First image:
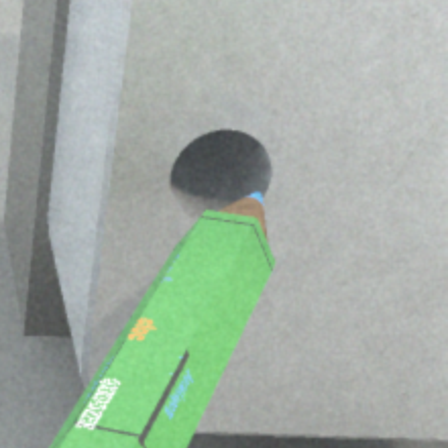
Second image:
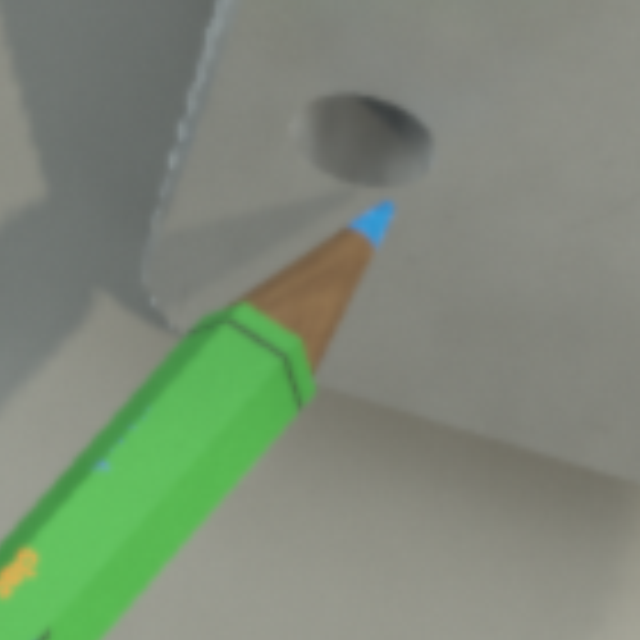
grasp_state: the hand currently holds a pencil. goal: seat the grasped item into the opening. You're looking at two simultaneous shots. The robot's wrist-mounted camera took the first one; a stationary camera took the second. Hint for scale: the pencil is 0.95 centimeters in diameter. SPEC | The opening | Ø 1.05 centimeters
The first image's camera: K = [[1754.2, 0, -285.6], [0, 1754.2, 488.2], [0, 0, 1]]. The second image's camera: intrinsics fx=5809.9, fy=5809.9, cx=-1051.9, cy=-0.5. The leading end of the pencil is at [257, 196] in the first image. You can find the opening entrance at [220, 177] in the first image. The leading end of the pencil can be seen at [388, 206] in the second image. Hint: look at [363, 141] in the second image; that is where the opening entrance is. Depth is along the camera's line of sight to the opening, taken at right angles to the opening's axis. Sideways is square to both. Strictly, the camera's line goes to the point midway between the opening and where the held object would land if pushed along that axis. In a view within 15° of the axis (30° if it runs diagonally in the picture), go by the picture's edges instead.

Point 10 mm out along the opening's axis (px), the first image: [237, 213]
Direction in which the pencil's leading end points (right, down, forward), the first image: [0.42, -0.45, 0.79]

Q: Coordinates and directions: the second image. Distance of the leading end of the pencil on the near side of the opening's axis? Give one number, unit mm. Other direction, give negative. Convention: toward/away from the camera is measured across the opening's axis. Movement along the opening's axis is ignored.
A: -0.4
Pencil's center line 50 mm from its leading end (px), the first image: [146, 395]

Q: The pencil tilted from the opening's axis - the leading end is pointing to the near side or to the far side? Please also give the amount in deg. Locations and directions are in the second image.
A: Far side, 3°

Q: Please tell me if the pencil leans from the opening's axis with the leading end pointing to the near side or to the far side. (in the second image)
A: Far side
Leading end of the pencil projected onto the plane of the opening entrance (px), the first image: [248, 179]
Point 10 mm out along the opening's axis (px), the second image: [335, 248]
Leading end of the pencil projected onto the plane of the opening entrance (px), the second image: [402, 154]
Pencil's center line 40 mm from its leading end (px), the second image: [79, 558]

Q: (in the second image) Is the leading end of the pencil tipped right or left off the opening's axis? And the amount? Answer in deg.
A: Right, 21°

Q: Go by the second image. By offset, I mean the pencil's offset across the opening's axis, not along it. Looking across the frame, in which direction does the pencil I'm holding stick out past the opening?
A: To the right.

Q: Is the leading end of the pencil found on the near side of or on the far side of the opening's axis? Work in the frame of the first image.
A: Far side

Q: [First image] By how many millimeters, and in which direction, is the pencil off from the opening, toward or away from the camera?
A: 1.6 mm away from the camera

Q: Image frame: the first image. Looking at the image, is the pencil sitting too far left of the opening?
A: No

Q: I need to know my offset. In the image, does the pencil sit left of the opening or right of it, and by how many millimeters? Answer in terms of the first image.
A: Right of it, 2.4 mm
